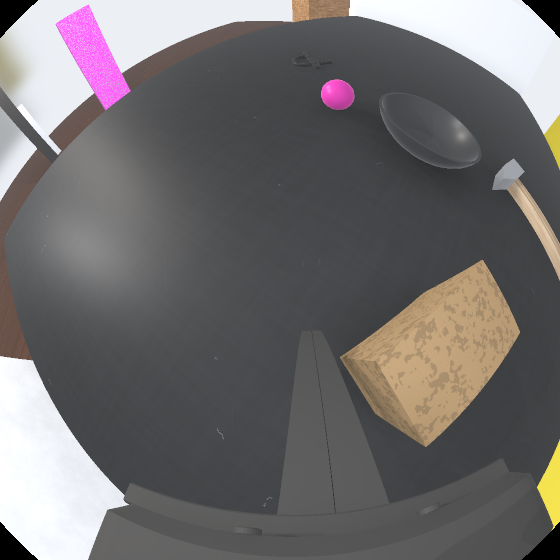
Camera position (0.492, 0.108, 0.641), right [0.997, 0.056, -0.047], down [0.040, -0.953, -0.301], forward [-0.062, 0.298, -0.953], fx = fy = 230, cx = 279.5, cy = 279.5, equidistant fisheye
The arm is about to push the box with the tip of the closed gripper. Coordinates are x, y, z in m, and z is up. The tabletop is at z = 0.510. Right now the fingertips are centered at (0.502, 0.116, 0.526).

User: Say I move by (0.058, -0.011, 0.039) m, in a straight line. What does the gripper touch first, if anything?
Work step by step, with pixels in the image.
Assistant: Path of the gripper's tip: (311, 334) to (459, 352)
Height above the table: 0.016 m to 0.055 m
After 0.013 m, a finger hits the box at (362, 359).
Answer: The box

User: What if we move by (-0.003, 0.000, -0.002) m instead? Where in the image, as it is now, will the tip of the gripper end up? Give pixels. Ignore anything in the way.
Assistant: (304, 334)
